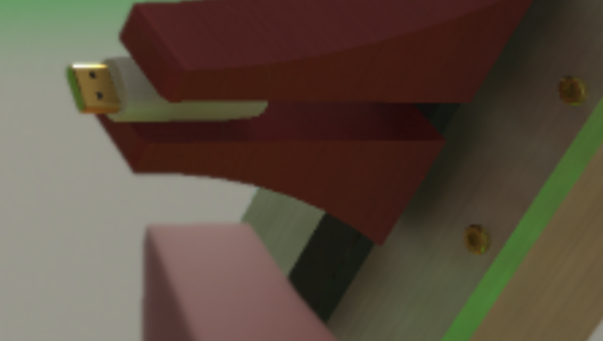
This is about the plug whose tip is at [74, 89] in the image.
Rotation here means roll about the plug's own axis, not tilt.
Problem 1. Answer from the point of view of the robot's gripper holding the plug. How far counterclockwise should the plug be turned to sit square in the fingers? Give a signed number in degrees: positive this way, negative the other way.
-20.5
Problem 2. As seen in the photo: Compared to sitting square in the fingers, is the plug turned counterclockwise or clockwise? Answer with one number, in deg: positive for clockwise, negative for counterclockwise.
20.5
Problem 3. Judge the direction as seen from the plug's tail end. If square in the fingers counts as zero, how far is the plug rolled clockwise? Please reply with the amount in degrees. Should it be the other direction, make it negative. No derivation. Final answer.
-20.5
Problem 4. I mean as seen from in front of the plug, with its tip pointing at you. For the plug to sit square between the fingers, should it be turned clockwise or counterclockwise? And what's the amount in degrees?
20.5° counterclockwise
